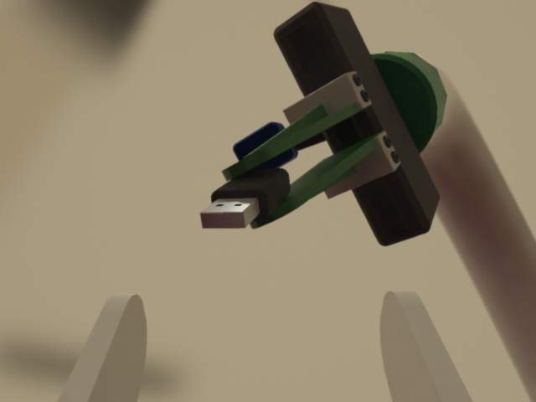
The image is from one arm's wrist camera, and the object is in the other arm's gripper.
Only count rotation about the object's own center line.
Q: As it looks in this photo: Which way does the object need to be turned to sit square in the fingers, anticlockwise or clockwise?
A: Anticlockwise
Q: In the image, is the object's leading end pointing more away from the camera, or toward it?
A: Toward
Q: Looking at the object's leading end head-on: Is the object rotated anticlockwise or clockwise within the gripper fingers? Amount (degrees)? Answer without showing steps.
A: Clockwise, 23.2 degrees
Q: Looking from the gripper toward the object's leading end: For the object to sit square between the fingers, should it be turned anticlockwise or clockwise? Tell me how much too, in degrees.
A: Clockwise, 23.2 degrees
